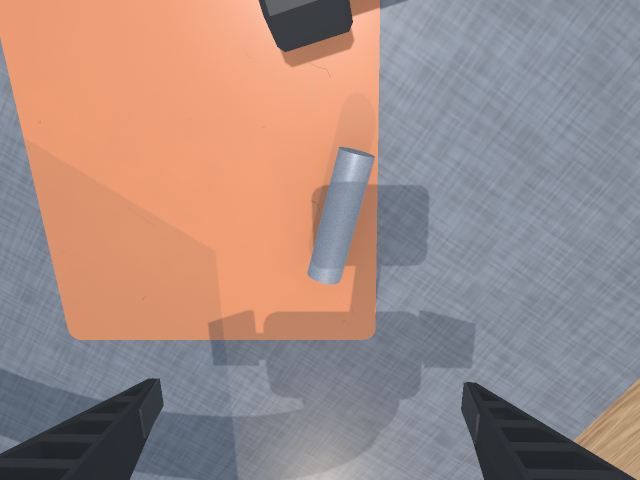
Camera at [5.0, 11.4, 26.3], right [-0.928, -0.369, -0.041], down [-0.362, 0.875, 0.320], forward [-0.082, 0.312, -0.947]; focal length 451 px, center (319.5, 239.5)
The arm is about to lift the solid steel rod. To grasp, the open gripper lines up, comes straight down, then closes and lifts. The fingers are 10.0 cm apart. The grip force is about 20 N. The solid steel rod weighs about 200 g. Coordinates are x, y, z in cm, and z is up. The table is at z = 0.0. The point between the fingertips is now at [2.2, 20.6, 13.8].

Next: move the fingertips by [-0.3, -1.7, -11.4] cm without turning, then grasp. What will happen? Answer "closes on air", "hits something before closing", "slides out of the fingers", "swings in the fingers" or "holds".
closes on air

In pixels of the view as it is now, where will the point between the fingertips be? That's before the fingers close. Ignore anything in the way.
[338, 242]

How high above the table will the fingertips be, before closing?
2.4 cm

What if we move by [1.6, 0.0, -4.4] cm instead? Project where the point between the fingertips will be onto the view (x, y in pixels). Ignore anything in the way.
[280, 314]

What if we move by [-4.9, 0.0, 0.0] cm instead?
[442, 441]
